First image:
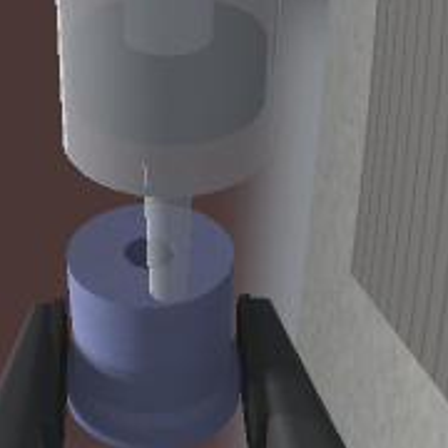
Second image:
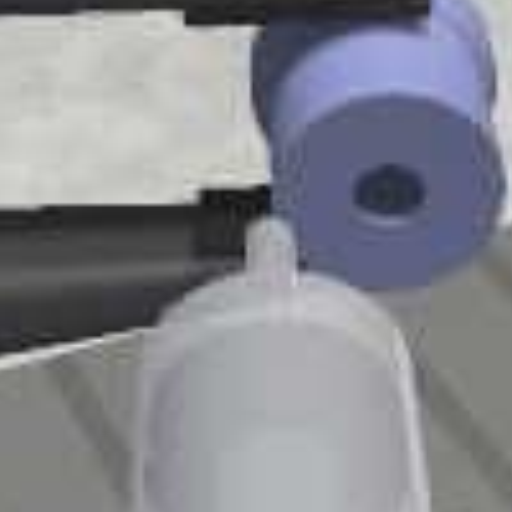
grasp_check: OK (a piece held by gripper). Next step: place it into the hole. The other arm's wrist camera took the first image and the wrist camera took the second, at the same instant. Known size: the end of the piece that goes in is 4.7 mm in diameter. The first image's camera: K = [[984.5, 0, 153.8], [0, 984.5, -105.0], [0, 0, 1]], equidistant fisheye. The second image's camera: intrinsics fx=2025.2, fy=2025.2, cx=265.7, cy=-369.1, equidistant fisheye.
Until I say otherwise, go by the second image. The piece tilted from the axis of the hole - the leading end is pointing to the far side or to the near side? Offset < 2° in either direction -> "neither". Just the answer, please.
neither
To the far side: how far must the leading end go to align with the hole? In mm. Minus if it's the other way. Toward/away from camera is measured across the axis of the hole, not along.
-1.3
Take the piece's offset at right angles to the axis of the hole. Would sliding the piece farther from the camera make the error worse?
Yes
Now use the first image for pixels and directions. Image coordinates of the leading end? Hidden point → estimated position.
(168, 290)
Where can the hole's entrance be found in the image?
(150, 252)
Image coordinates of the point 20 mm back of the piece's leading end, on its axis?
(168, 128)
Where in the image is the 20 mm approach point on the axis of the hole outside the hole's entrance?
(146, 101)
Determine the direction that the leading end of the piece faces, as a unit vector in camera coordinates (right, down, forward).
[0.01, 0.95, 0.31]
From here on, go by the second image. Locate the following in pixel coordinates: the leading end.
(269, 237)
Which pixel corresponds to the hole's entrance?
(389, 195)
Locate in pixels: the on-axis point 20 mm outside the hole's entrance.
(408, 338)
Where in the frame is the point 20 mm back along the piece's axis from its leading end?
(274, 388)
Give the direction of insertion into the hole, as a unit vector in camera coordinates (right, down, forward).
[-0.02, -0.26, 0.96]
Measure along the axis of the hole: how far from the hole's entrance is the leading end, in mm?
2.7 mm
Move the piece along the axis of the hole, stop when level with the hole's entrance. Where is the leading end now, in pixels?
(268, 219)
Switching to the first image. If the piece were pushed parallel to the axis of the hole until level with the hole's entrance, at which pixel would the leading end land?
(168, 308)
